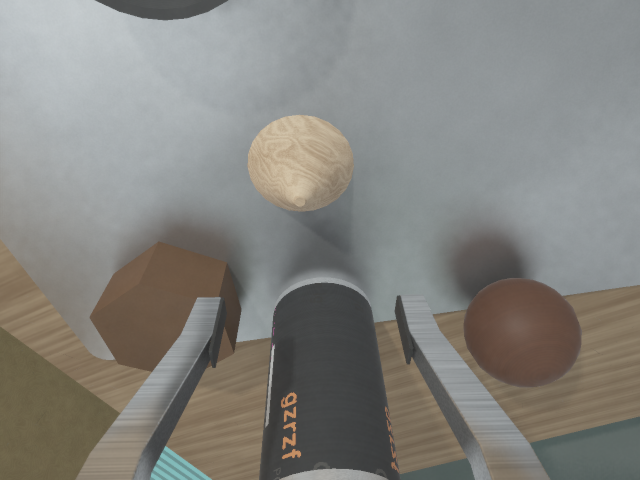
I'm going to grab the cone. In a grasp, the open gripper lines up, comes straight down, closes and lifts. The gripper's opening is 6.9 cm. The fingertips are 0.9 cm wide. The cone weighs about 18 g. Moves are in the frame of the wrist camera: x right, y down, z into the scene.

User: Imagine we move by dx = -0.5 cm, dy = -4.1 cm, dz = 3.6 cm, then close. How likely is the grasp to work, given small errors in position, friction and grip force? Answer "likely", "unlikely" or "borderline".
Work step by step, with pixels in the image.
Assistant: Open fingertips: (231, 210) and (372, 209)
Their height above the table: 2.4 cm
Way in: clear.
The fingers overlap it by 0.5 cm from their tips.
They meet a corner or a slope.
That's too steep for friction to hold.
Answer: unlikely

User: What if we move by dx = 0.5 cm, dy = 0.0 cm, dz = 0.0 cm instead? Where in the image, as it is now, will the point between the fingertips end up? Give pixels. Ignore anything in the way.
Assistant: (323, 304)

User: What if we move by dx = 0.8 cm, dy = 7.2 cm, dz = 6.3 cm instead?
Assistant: (328, 416)

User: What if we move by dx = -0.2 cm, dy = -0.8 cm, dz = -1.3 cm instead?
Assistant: (304, 288)

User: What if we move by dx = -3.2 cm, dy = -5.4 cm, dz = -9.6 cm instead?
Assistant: (123, 85)

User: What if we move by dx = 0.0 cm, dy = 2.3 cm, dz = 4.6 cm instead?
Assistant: (312, 336)

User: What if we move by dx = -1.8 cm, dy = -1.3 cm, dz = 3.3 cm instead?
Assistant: (276, 267)

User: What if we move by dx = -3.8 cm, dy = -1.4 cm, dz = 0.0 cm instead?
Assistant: (218, 269)

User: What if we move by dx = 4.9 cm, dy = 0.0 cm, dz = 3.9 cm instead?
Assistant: (411, 292)
